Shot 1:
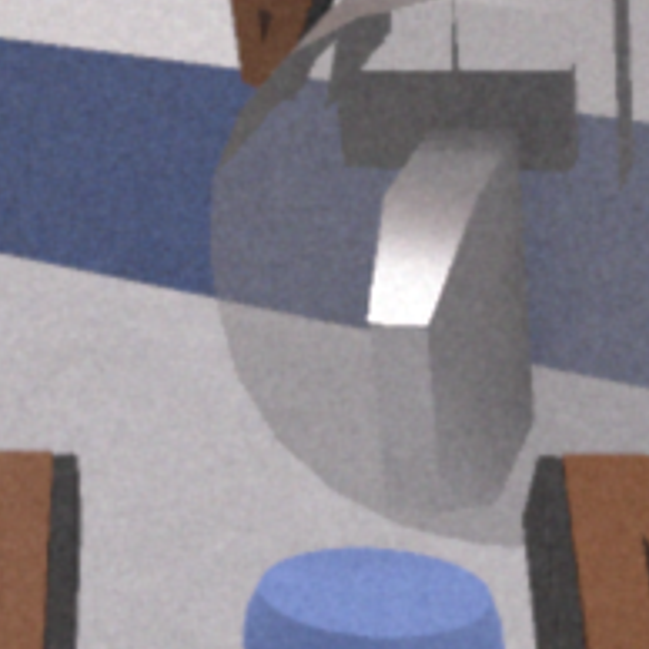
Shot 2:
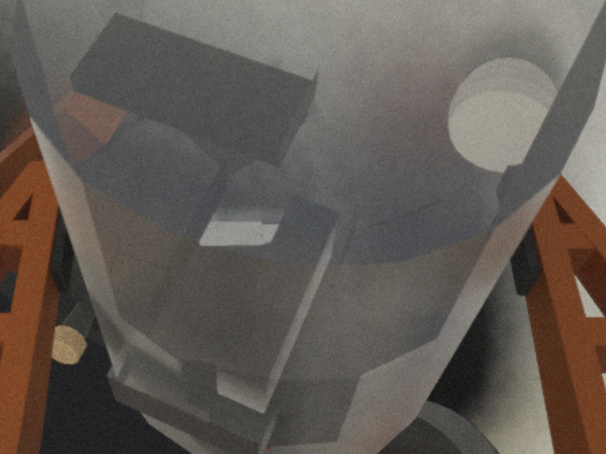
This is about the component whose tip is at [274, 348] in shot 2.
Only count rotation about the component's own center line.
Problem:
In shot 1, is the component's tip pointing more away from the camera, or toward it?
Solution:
Toward
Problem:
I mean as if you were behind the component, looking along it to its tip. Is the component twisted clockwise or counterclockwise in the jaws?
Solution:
Clockwise
